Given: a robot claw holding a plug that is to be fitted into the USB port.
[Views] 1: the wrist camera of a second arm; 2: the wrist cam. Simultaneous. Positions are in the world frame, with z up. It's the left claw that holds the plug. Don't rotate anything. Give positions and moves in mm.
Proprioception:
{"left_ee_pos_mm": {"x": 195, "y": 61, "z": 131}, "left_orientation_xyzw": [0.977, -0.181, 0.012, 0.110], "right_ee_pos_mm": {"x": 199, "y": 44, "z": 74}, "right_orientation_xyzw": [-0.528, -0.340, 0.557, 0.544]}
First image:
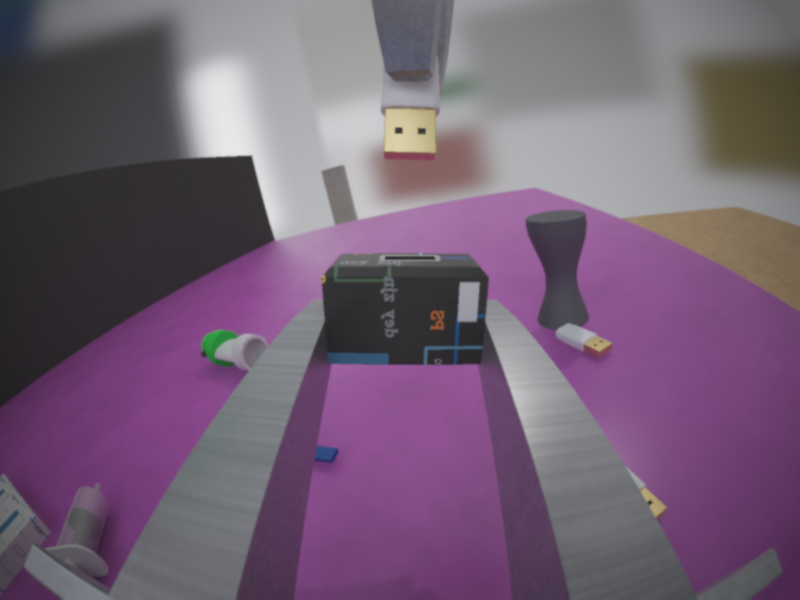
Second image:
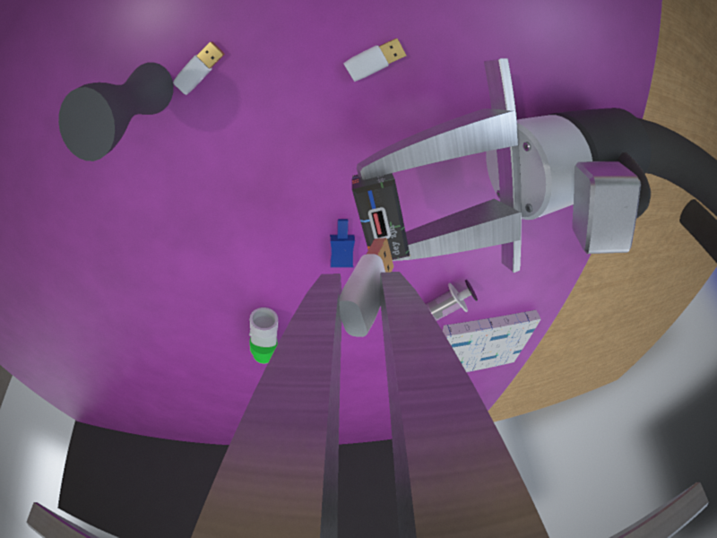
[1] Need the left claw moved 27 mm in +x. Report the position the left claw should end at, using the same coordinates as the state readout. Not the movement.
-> {"x": 222, "y": 61, "z": 131}
